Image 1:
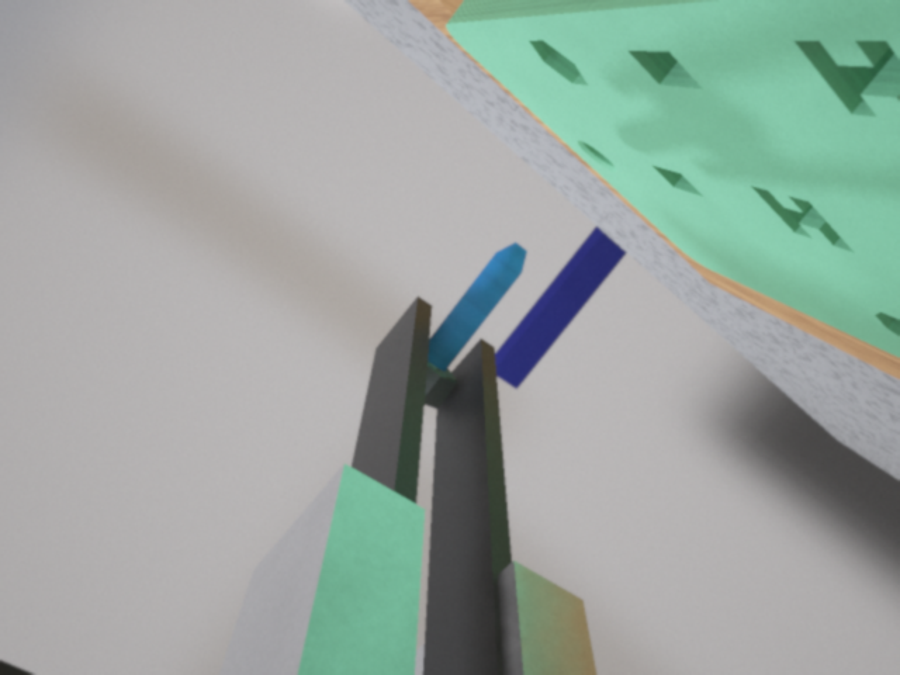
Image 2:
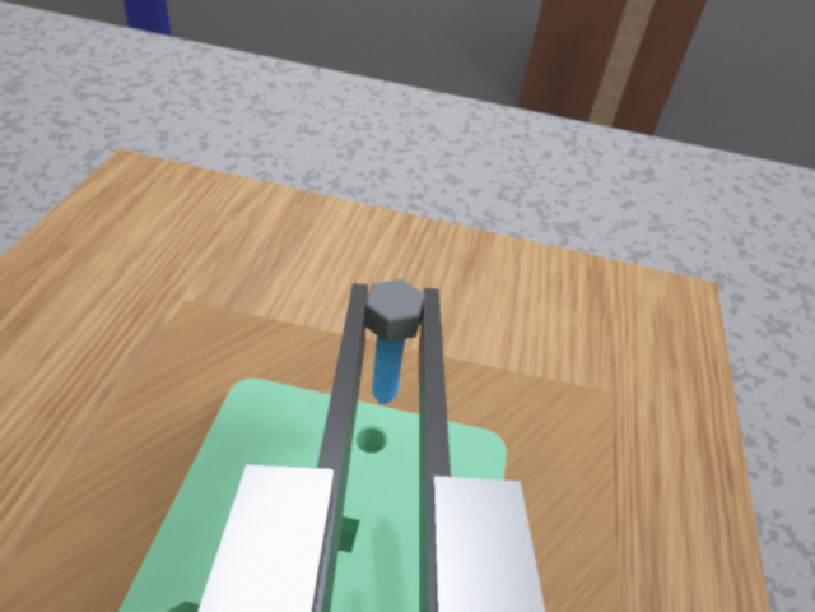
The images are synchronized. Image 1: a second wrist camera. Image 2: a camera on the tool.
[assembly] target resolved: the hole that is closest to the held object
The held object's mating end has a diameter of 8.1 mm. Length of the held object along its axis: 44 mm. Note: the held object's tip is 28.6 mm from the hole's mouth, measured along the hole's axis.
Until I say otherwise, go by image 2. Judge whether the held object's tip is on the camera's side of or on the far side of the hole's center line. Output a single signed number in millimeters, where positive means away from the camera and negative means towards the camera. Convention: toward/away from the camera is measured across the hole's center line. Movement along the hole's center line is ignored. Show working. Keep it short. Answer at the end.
Image 2: leading end at x=383, y=400, hole at x=371, y=439
Image 1: leading end at x=521, y=246, hole at x=596, y=156
Let g be the gap along the axis, d the offset away from image 2's camera, and s the offset to the right in image 2
s ≈ 2.6 mm
In image 2 it looks 12.1 mm out along the axis: 0.56 g + 0.83 d - 0.01 s = 12.1
In image 1 it looks 27.1 mm out along the axis: 0.98 g + 0.17 d - 0.06 s = 27.1
Solving: g = 28.6 mm, d = -4.7 mm
Answer: -4.7
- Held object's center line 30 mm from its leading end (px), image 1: x=446, y=343
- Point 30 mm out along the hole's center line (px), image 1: x=520, y=254
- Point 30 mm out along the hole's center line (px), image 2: x=376, y=384
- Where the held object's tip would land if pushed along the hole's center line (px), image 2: x=377, y=451
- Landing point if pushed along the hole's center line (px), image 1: x=596, y=150
